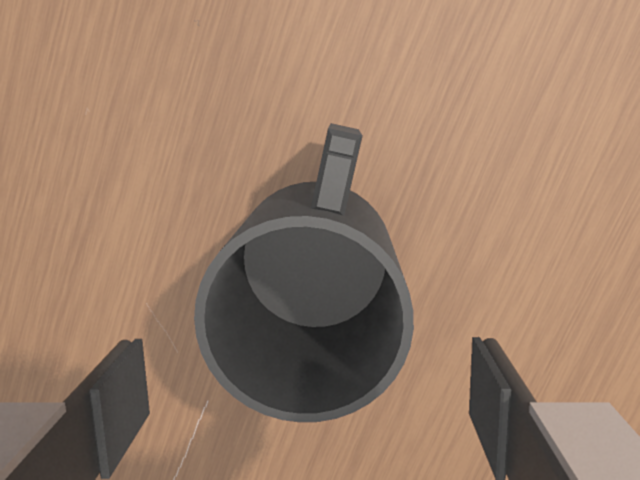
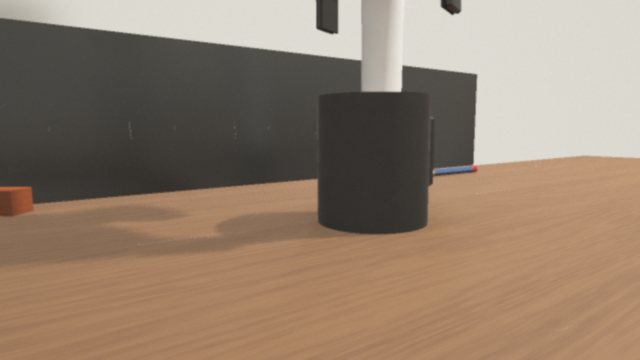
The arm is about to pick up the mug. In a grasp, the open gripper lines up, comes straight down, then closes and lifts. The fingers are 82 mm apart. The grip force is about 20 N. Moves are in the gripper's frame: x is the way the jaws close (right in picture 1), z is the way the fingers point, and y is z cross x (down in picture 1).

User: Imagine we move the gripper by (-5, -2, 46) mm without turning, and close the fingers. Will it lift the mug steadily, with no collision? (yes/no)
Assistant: no

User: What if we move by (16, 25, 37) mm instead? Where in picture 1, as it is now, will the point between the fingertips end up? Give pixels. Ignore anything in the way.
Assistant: (363, 392)

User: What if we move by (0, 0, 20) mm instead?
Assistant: (310, 344)

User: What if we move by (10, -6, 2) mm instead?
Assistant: (344, 348)

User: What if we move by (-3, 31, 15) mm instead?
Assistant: (302, 449)
